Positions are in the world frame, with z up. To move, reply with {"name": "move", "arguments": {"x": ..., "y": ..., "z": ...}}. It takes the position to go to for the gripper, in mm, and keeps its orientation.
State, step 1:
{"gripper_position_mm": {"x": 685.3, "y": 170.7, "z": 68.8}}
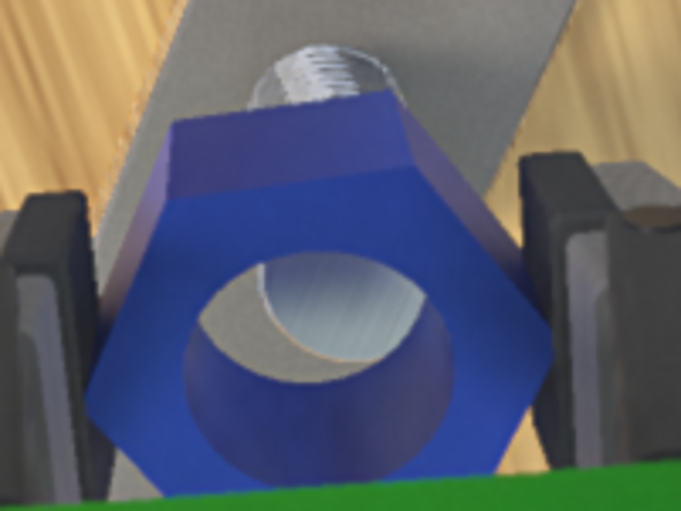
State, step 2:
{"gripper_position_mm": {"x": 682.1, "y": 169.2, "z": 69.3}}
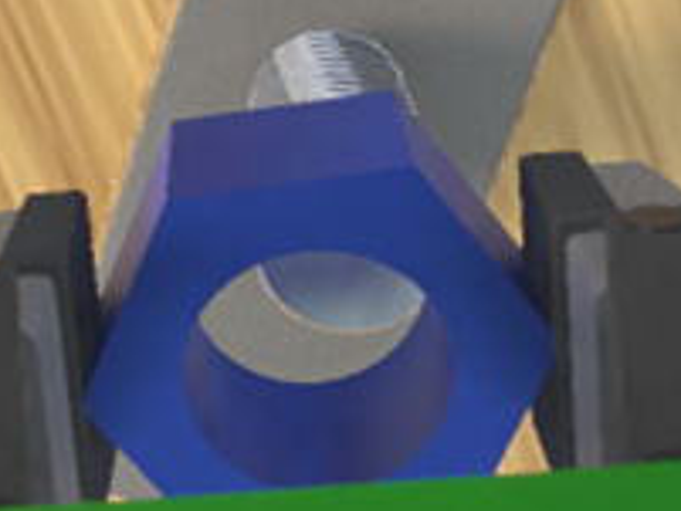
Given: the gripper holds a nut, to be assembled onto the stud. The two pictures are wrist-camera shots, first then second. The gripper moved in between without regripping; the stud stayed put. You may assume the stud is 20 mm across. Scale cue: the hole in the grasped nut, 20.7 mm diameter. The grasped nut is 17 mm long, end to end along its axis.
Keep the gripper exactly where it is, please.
{"name": "move", "arguments": {"x": 682.1, "y": 169.2, "z": 69.3}}
